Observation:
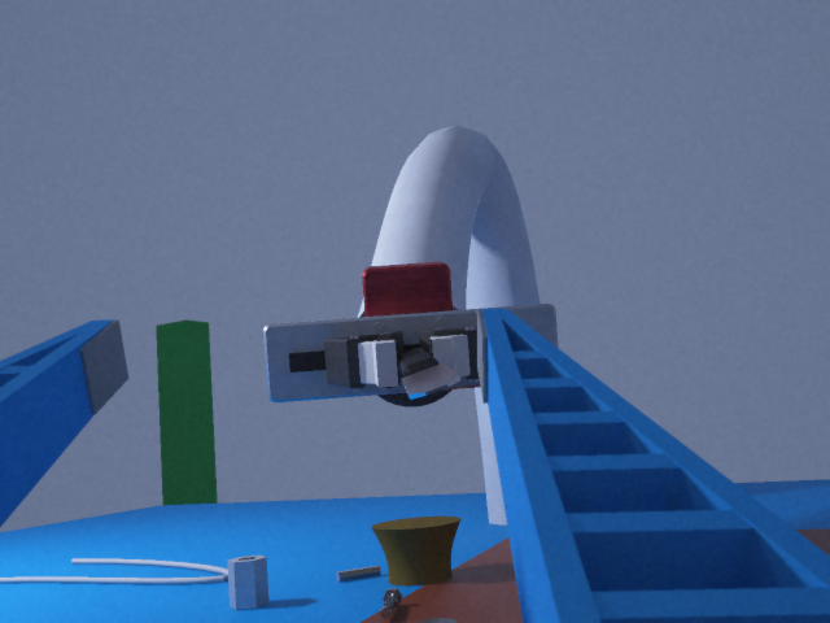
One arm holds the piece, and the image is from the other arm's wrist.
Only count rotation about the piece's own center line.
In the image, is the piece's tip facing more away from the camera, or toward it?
toward

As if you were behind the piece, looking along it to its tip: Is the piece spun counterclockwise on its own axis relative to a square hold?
no
